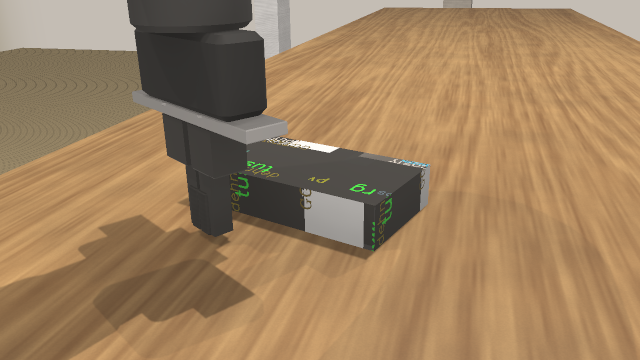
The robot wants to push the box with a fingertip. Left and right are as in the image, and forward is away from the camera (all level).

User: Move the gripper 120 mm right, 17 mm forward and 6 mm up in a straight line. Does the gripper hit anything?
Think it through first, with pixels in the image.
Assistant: Path of the gripper's tip: (212, 226) to (435, 201)
Height above the table: 6 mm to 11 mm
After 33 mm, a finger hits the box at (274, 181).
Answer: Yes.
